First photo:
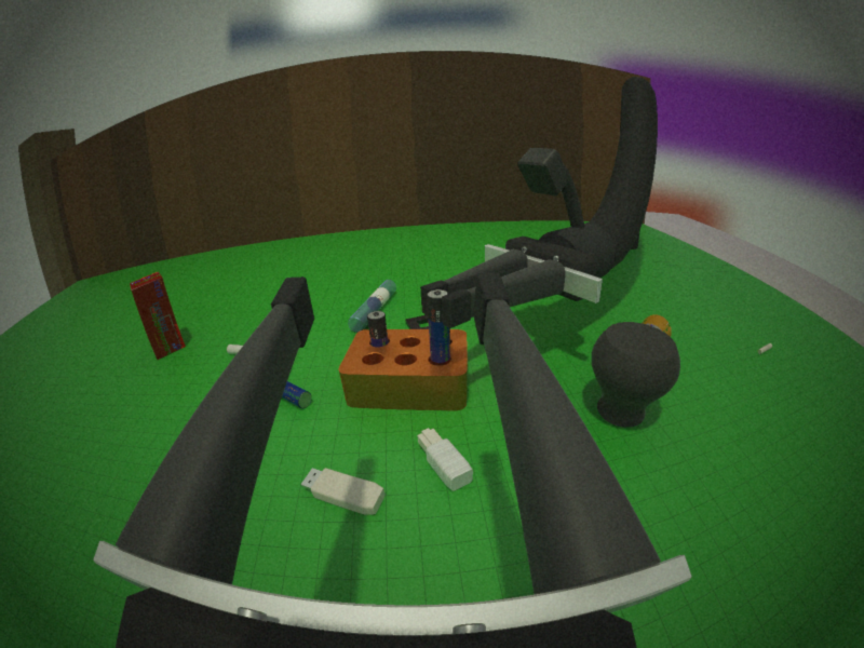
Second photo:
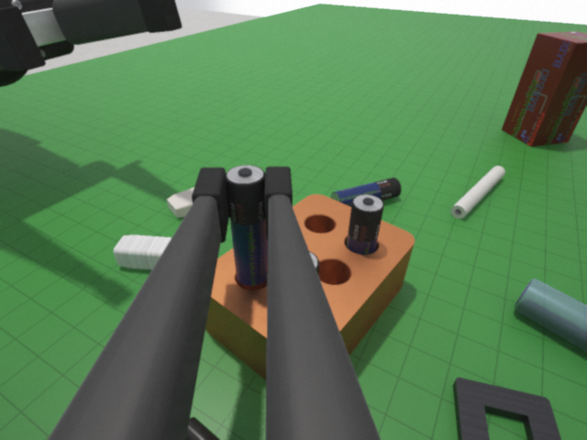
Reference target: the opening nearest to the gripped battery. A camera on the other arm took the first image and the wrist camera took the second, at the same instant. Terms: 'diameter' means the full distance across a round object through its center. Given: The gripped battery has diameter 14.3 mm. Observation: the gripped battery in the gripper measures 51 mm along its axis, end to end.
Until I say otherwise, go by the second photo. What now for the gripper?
It's lined up and straight, so slide it straight in.
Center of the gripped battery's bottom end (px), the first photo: (440, 357)
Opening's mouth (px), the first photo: (439, 359)
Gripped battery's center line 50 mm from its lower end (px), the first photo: (437, 293)
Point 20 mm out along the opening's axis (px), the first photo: (438, 335)
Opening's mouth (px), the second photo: (254, 275)
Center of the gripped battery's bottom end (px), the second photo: (252, 274)
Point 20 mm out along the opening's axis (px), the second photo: (251, 241)
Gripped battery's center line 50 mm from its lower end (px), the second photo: (245, 174)
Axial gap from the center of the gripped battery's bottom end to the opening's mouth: 1.4 mm
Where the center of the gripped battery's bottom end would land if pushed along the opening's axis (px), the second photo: (252, 276)
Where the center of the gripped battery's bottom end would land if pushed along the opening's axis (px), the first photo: (440, 359)
